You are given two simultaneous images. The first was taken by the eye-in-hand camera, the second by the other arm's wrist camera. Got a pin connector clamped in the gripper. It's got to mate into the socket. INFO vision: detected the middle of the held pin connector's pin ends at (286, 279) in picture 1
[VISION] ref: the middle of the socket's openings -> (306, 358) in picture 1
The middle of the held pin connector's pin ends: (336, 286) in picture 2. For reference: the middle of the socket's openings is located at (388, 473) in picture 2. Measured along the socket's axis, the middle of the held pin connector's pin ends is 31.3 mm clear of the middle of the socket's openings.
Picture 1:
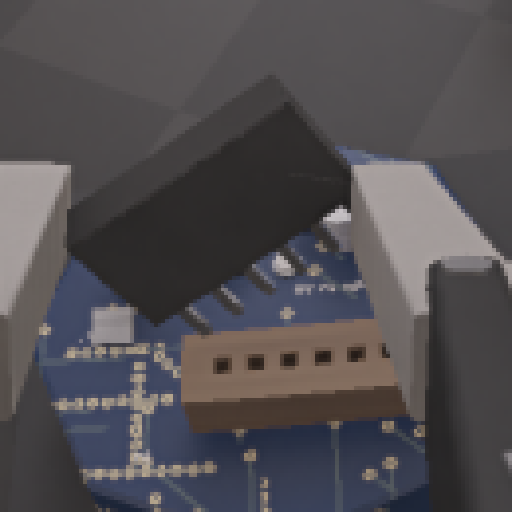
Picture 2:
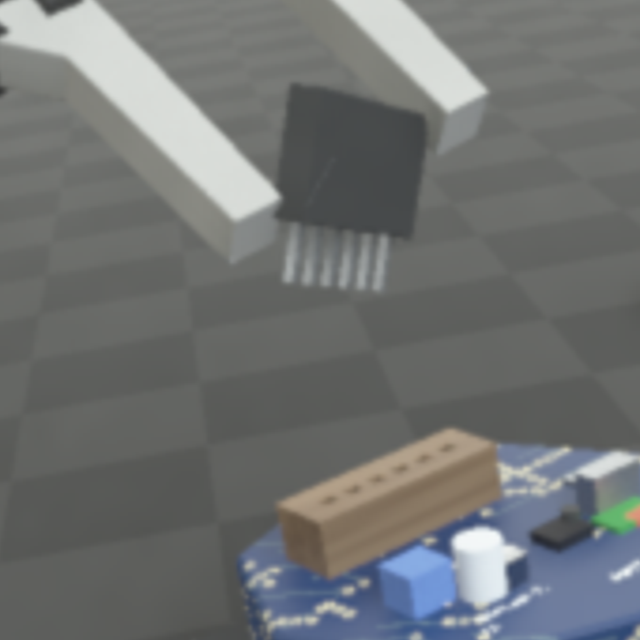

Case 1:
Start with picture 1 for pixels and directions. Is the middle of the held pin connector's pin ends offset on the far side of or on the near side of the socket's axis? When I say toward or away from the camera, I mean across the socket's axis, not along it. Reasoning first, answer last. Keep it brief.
Picture 1: lower end at (286, 279), socket at (306, 358)
Picture 2: lower end at (336, 286), socket at (388, 473)
Let g be the gap along the axis, d the offset away from picture 1's camera, and s the offset to the right in picture 1
s ≈ -0.6 mm
In picture 1 it looks 10.7 mm out along the axis: 0.51 g + 0.86 d = 10.7
In picture 2 it looks 30.9 mm out along the axis: 0.92 g - 0.29 d - 0.26 s = 30.9
Solving: g = 31.5 mm, d = -6.2 mm
=> near side
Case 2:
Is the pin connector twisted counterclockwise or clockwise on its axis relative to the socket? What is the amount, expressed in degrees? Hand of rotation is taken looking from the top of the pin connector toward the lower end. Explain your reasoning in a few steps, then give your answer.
Across its lower end, its midline runs from (202, 333) to (372, 222)
Matched to the socket, that would run from (197, 307) to (380, 248)
So it's rolled about 19° counterclockwise
=> counterclockwise, 19 deg
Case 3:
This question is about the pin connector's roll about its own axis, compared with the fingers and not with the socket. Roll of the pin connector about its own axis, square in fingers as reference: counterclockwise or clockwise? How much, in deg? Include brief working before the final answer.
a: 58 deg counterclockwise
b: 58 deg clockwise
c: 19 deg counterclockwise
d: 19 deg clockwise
Across its lower end, its midline runs from (202, 333) to (372, 222)
Square in the fingers, that would run from (197, 307) to (380, 248)
So it's rolled about 19° counterclockwise
=> c
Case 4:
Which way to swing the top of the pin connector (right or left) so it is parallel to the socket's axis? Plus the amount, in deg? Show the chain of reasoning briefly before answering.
Lower end at (286, 279)
20 mm back along its center line: (208, 202)
If it were straight, that would be at (269, 187)
The difference has a component of 62.3 px left
At about 8.36 px/mm, that's 62.3 / 8.36 = 7.5 mm
Its top leans asin(7.5 / 20) = 22° that way, so its lower end points right
=> right, 22 deg
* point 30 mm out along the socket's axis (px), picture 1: (285, 246)
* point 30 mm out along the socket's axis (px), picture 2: (362, 300)
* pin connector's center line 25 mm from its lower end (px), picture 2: (359, 127)
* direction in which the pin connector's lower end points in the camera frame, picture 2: [-0.15, 0.96, 0.22]
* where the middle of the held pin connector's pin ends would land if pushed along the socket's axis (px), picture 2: (364, 465)
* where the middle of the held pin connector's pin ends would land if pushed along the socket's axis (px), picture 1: (308, 394)
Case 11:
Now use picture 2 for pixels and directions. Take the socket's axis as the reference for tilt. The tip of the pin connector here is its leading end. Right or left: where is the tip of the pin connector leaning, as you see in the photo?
left
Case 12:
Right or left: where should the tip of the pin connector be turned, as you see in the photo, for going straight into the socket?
right
